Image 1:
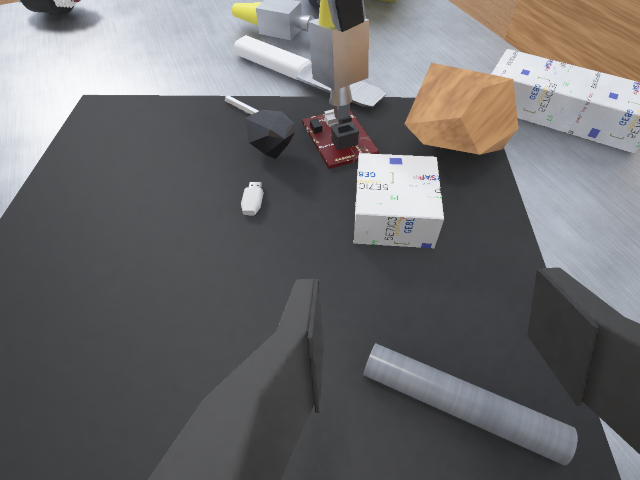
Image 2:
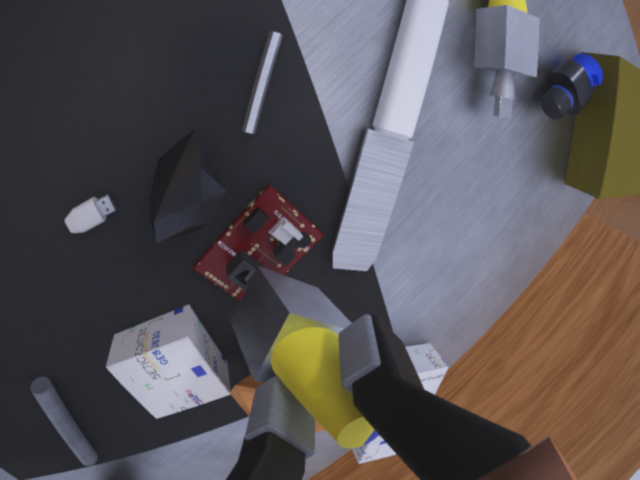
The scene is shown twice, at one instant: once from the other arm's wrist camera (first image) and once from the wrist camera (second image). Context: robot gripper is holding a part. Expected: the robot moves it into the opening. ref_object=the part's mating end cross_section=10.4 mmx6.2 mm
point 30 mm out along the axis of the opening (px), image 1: [346, 88]
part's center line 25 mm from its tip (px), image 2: [274, 304]
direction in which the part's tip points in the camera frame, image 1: [0.06, 0.72, 0.69]
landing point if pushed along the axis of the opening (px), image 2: [255, 269]
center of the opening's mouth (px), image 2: [248, 279]
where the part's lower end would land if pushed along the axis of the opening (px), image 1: [341, 123]
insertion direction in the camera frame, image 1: [0.01, 0.60, 0.80]
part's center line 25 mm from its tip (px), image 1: [340, 78]
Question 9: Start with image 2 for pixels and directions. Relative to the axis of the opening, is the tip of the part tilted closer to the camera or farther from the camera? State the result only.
farther
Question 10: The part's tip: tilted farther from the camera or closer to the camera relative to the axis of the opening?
farther
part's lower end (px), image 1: [341, 116]
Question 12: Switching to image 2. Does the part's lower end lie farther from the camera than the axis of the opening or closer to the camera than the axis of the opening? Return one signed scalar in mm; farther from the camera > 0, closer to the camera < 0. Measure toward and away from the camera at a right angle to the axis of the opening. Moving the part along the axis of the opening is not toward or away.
-3.8
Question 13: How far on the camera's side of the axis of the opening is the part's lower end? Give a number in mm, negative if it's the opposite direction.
+3.8
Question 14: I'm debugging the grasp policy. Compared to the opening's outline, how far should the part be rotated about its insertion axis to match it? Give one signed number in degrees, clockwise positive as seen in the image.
15.1°
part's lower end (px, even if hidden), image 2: [257, 277]
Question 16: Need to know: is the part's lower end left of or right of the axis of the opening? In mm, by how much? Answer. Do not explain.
4.4 mm right
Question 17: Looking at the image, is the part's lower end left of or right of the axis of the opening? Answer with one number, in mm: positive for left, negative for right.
-4.4
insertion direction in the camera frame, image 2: [-0.29, -0.42, 0.86]
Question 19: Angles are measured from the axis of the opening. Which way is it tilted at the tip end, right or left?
left
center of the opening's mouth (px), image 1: [345, 128]
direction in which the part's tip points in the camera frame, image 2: [-0.41, -0.31, 0.86]
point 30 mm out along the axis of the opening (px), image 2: [257, 320]
